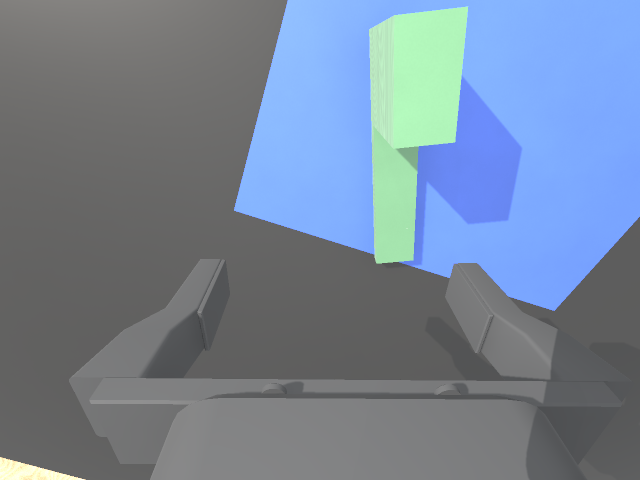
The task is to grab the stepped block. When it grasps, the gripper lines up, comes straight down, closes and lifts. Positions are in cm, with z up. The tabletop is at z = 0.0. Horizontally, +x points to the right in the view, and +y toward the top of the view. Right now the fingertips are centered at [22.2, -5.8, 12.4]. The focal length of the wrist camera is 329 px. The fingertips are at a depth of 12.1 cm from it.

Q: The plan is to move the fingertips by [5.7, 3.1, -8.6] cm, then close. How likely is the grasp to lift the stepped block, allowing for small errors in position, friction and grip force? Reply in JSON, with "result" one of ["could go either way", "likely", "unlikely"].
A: {"result": "could go either way"}

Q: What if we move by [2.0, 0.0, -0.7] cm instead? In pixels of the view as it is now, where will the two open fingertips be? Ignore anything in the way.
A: [284, 266] and [493, 269]

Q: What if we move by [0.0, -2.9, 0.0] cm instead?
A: [237, 336] and [435, 338]
